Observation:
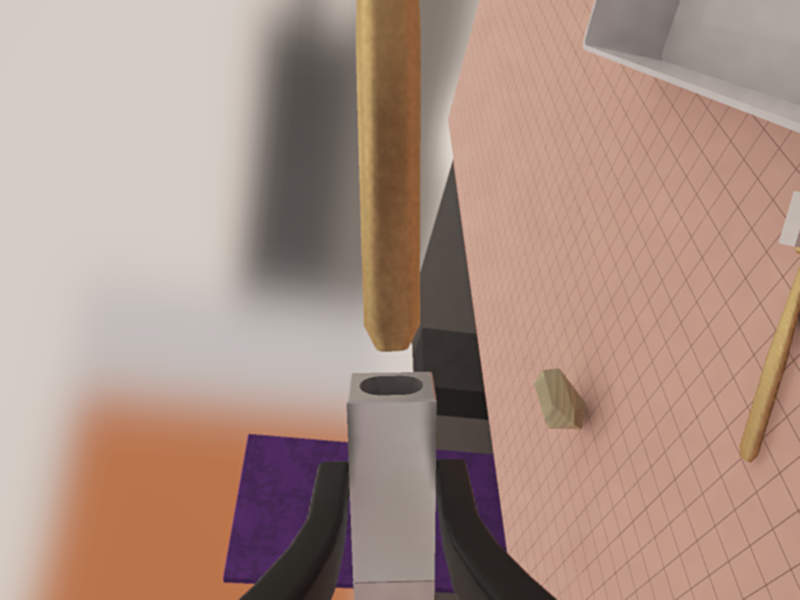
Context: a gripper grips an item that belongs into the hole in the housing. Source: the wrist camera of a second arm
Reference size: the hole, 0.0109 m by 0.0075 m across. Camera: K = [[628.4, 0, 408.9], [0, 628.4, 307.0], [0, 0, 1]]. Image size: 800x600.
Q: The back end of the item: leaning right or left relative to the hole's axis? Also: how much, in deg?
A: 0.1° right
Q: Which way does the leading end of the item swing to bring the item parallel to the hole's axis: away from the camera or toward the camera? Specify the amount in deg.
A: 0.8° toward
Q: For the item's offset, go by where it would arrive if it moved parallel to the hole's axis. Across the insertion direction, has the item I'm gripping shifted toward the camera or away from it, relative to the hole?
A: It has shifted toward the camera.
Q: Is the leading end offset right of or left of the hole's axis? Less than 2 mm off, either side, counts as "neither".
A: neither
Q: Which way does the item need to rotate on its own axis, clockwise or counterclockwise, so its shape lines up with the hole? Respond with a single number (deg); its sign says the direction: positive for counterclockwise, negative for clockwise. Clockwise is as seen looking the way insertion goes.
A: -7.4
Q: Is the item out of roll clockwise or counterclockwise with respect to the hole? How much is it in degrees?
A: 7.4° counterclockwise
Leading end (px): (392, 347)
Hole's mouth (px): (391, 385)
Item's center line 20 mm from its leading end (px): (390, 222)
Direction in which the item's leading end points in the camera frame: [0.00, 0.94, 0.33]
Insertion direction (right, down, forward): [0.00, 0.95, 0.32]
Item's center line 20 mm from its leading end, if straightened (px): (390, 222)
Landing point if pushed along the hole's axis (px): (392, 396)
